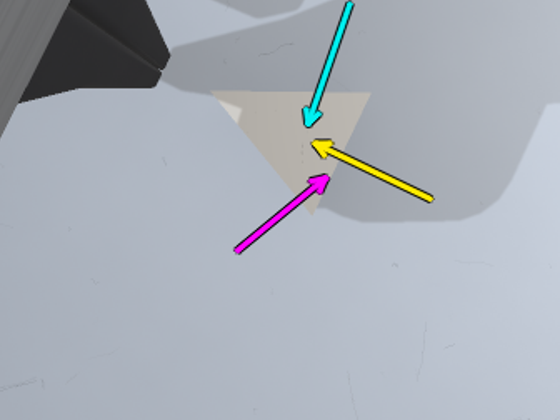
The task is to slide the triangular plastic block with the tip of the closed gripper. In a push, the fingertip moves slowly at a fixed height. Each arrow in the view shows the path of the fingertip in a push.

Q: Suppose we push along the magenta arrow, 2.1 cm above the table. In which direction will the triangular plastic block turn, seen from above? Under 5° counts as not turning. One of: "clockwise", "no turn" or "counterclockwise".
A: counterclockwise
